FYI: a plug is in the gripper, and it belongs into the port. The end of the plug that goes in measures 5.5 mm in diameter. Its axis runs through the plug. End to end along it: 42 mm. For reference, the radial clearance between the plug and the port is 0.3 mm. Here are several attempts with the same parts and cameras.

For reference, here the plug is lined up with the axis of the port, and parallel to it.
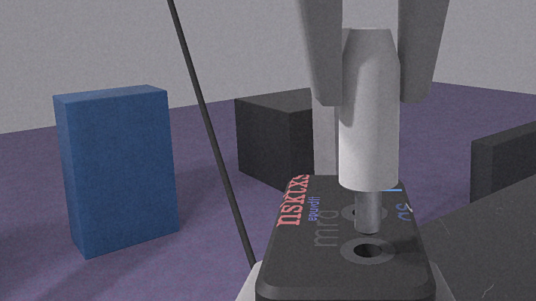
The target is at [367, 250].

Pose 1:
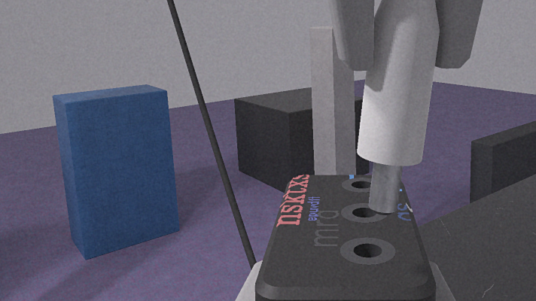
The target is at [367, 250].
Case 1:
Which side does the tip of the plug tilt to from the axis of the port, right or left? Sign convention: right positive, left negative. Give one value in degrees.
-6

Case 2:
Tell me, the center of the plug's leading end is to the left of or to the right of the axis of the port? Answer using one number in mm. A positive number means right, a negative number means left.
+2.8
